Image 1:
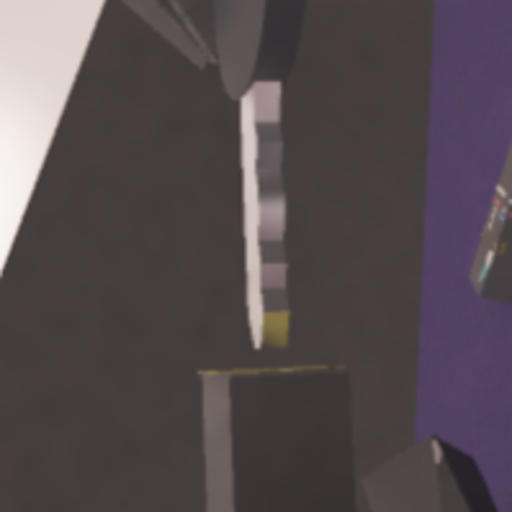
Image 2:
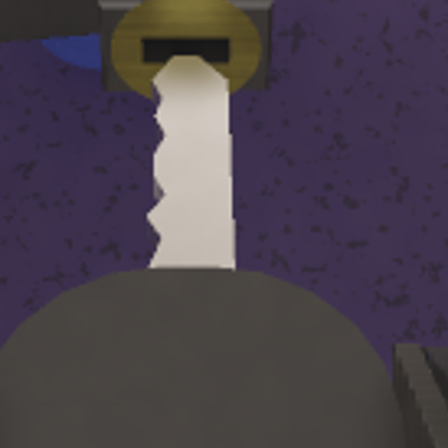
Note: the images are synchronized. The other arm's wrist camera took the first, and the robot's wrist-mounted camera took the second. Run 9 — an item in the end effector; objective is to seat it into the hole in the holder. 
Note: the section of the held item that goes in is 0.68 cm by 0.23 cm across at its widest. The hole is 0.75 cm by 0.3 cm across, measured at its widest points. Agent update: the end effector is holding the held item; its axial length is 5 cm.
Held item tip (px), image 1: (270, 347)
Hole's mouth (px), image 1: (271, 370)
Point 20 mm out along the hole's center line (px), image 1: (262, 146)
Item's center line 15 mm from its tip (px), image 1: (264, 179)
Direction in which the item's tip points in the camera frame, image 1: [0.04, 1.00, -0.06]
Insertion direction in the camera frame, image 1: [0.04, 1.00, -0.06]
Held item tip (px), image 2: (185, 66)
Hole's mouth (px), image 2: (185, 50)
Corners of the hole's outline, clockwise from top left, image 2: (141, 37), (230, 36), (229, 63), (142, 63)
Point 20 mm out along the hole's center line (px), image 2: (186, 229)
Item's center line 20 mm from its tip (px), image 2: (186, 250)
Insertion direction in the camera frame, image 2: [-0.01, -0.62, 0.79]
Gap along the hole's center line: 2.0 mm
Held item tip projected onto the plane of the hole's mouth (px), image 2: (185, 50)
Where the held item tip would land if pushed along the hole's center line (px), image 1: (271, 370)
